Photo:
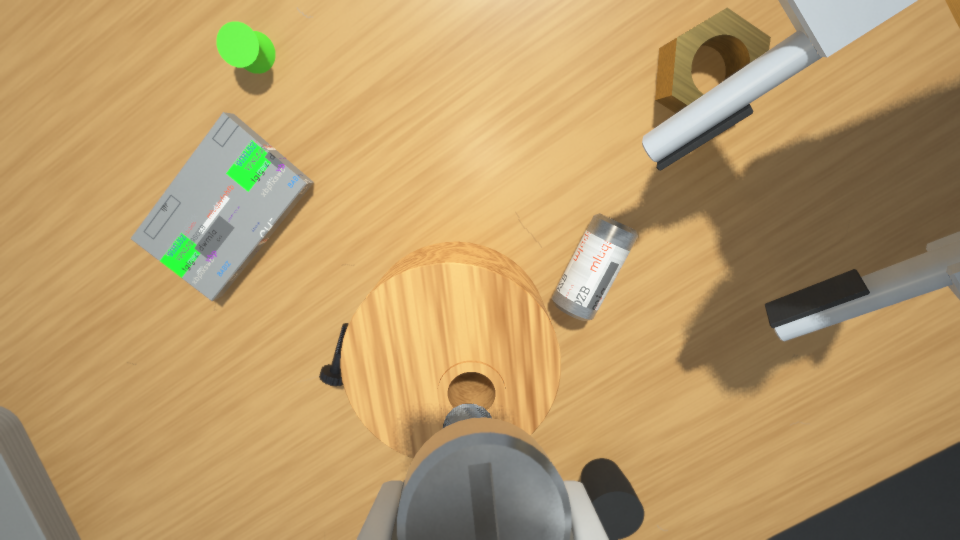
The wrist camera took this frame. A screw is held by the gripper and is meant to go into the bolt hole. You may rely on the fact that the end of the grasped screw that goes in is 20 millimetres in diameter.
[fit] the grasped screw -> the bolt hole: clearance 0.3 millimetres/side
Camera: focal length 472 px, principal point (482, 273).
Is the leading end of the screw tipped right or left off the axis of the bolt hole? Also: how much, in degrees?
left, 4°

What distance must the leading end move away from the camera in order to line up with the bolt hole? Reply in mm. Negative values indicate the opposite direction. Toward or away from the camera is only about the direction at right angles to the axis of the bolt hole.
-0.8

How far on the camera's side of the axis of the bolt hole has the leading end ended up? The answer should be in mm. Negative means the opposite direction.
-0.8

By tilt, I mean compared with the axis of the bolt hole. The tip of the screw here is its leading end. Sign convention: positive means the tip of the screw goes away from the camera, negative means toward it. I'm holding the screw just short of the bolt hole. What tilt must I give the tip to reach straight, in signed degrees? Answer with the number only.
-18

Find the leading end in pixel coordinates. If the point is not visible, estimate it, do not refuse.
(468, 428)

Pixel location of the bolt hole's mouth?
(471, 393)

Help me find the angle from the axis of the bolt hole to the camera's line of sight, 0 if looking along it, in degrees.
29°

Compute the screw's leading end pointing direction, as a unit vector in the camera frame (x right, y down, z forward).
[-0.08, 0.07, 0.99]

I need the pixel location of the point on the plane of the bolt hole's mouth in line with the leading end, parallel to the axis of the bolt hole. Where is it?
(470, 395)

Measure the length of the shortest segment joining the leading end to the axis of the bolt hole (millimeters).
1.0 mm
